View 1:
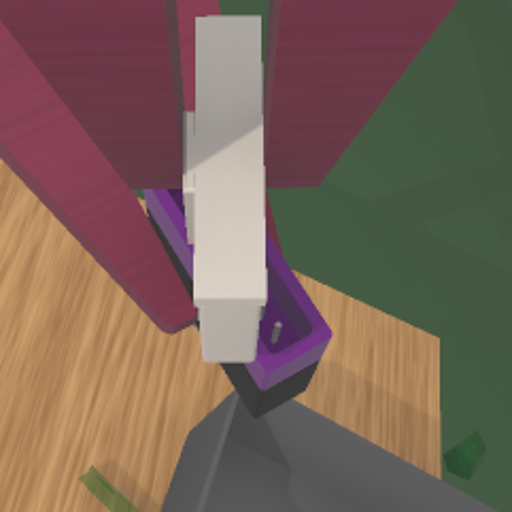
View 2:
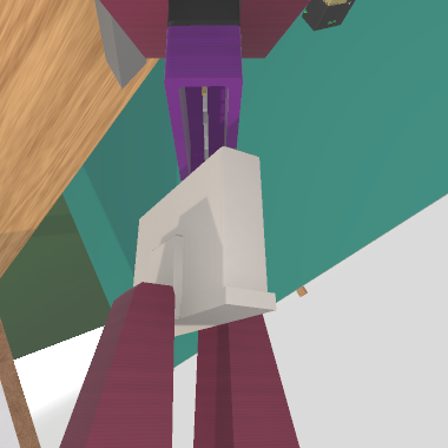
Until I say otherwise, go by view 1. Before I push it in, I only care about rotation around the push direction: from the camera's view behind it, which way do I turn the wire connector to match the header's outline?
Counterclockwise
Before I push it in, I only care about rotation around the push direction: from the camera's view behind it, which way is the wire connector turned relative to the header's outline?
Clockwise
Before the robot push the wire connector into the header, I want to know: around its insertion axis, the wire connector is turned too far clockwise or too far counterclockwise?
Too far clockwise
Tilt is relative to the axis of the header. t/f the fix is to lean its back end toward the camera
true
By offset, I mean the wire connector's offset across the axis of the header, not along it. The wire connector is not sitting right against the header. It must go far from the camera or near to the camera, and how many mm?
Far from the camera, by 3.6 mm.
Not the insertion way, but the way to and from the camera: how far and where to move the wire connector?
3.6 mm farther from the camera
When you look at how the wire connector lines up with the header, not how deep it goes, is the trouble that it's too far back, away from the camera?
No
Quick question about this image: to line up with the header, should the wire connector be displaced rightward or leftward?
It should be displaced rightward.
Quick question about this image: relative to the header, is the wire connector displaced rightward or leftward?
It's displaced leftward.
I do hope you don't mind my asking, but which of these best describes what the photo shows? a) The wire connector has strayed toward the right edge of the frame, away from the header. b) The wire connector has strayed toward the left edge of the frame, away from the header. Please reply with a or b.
b
